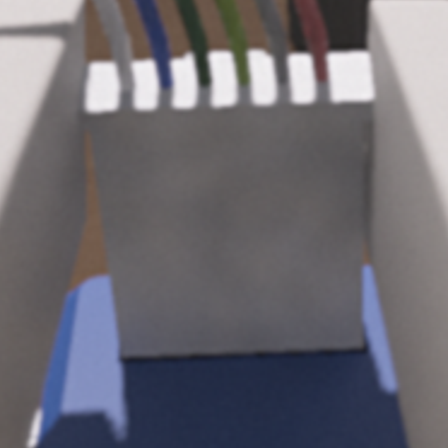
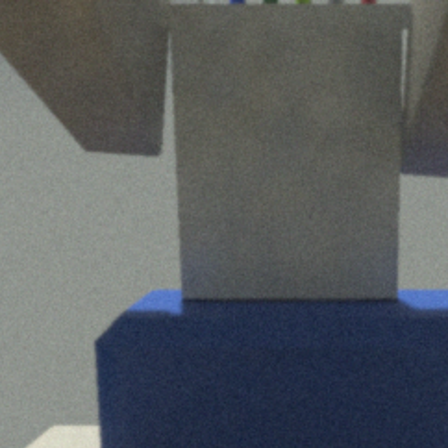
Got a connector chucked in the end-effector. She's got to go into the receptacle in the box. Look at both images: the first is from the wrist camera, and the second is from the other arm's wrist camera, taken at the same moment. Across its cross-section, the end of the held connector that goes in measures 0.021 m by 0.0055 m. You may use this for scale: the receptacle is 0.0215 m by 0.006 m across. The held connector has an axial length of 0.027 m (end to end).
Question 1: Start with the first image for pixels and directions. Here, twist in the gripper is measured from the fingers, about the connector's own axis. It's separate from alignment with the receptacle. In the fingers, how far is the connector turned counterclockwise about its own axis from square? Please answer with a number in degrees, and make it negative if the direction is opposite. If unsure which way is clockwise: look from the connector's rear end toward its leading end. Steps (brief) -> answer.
Across its leading end, its midline runs from (122, 336) to (362, 327)
Square in the fingers, that would run from (122, 336) to (362, 327)
So it's rolled about 0°
Answer: 0

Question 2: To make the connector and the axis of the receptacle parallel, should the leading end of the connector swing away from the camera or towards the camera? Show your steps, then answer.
Leading end at (242, 331)
20 mm back along its center line: (229, 150)
If it were straight, that would be at (229, 138)
The difference has a component of 11.8 px towards the camera
At about 6.79 px/mm, that's 11.8 / 6.79 = 1.7 mm
Its rear end leans asin(1.7 / 20) = 5° that way, so its leading end points away from the camera
Answer: Towards
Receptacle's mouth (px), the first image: (242, 335)
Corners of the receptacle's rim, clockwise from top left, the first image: (121, 317), (363, 308), (367, 352), (117, 362)
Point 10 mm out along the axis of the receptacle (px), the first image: (236, 242)
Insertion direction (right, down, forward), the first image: [0.04, 0.85, 0.52]
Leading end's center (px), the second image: (290, 295)
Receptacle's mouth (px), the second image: (290, 299)
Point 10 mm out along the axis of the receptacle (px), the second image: (289, 195)
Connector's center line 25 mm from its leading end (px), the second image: (287, 25)
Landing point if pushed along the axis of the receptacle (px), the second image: (290, 299)
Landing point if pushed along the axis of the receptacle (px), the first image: (242, 334)

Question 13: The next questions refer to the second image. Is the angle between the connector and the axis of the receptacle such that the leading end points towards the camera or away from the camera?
Away

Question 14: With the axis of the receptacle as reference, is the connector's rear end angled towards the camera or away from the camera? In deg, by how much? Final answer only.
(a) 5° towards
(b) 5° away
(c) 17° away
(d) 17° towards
a
